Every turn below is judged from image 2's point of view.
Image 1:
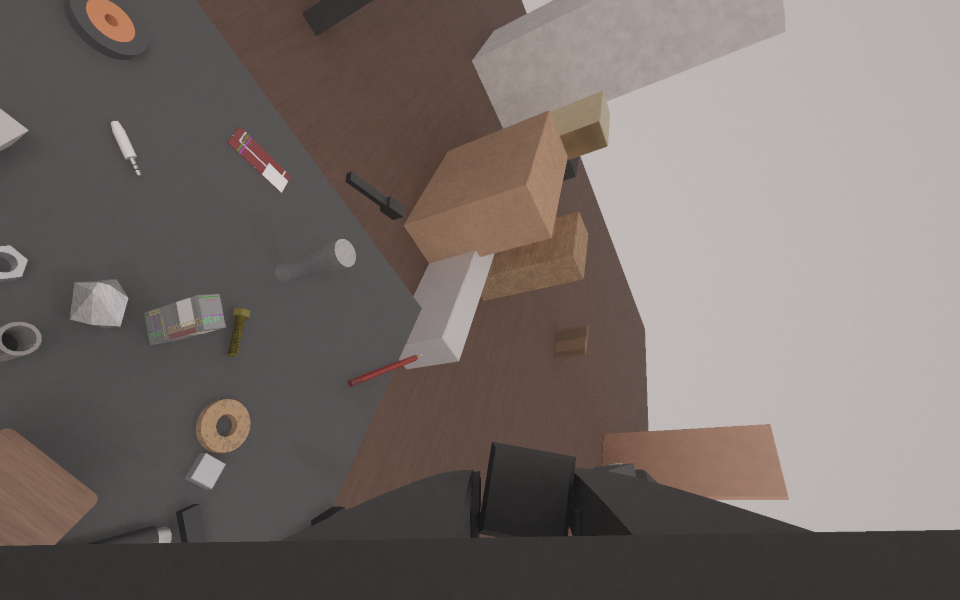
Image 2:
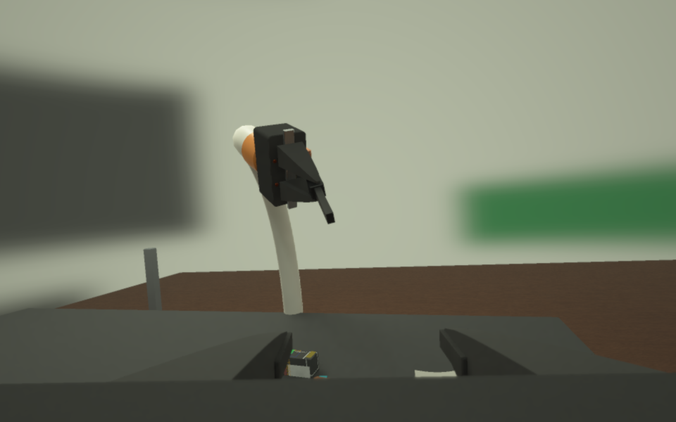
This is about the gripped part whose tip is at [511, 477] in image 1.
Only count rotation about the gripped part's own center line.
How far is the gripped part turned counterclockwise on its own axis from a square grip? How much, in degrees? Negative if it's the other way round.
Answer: 11.0

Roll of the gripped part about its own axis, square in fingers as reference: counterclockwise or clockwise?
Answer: counterclockwise

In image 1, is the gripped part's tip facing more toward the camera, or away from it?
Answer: away
